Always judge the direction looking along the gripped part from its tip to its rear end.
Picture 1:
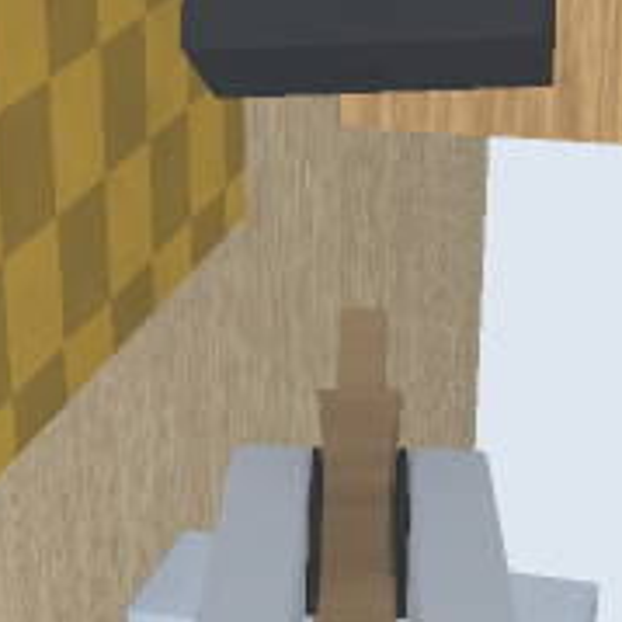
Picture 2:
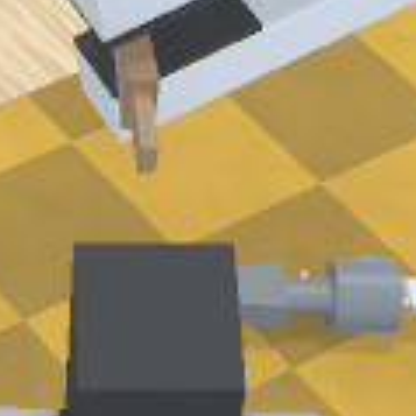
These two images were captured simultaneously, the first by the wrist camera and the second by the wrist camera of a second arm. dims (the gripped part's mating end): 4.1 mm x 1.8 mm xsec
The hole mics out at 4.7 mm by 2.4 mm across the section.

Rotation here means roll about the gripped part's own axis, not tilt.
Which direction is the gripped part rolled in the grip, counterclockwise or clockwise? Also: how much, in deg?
clockwise, 10.9 degrees

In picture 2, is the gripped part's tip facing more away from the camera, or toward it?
toward
